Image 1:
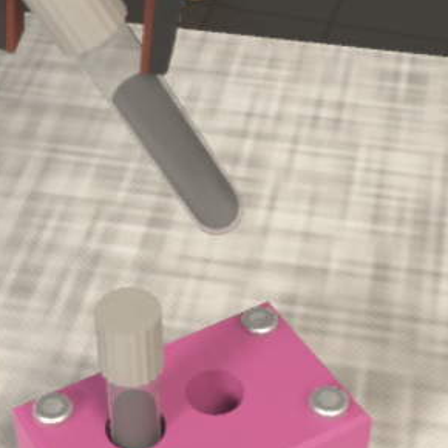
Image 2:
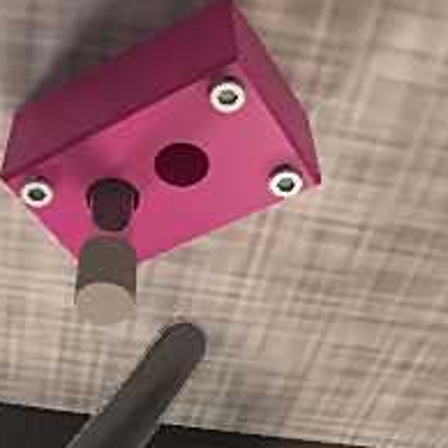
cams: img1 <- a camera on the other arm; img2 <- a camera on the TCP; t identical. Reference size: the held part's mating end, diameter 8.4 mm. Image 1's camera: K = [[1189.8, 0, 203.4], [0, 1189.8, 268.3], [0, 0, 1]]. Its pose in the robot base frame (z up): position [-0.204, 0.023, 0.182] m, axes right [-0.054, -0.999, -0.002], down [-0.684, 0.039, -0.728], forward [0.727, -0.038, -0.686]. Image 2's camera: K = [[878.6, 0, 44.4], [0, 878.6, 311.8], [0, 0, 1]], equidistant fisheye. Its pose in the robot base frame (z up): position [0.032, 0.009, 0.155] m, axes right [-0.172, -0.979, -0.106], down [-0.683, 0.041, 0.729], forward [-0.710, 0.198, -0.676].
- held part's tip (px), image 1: [229, 226]
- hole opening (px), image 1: [214, 392]
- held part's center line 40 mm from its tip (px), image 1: [87, 20]
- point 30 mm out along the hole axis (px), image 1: [215, 267]
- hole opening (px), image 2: [181, 165]
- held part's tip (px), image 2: [196, 327]
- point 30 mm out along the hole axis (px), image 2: [183, 277]
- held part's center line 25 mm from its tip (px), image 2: [111, 440]
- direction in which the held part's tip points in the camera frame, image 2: [0.57, -0.62, 0.54]
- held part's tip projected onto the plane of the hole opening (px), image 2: [193, 169]
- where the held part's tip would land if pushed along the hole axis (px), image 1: [226, 397]

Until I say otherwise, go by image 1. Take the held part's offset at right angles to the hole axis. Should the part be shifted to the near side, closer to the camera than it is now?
No

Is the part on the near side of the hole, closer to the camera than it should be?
Yes

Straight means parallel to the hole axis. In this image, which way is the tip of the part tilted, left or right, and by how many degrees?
Right, 29 degrees

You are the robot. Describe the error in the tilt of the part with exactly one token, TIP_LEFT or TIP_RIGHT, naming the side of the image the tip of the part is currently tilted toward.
TIP_RIGHT

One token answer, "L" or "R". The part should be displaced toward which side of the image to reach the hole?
L

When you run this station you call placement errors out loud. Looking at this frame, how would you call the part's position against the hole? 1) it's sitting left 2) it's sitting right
2
